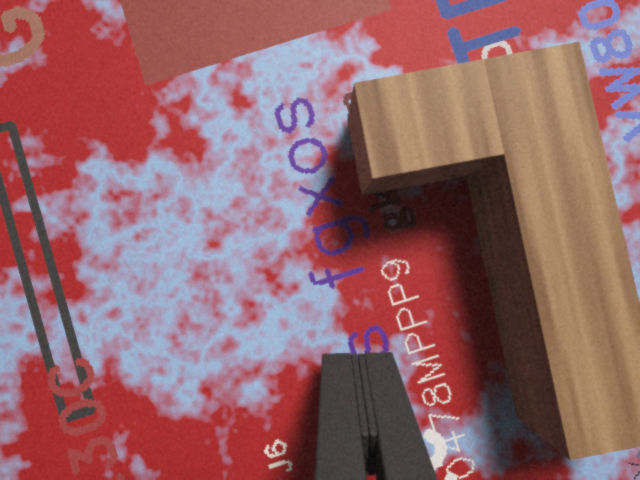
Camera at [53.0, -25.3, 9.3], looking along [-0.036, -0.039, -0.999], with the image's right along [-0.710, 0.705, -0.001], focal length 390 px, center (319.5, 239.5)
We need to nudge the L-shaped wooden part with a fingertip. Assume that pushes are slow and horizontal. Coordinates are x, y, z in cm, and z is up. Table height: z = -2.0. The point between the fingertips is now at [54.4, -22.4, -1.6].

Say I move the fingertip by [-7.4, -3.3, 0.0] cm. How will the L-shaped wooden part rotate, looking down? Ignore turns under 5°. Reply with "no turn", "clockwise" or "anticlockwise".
clockwise

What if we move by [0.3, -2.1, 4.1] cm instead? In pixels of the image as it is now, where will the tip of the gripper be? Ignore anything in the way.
[283, 363]
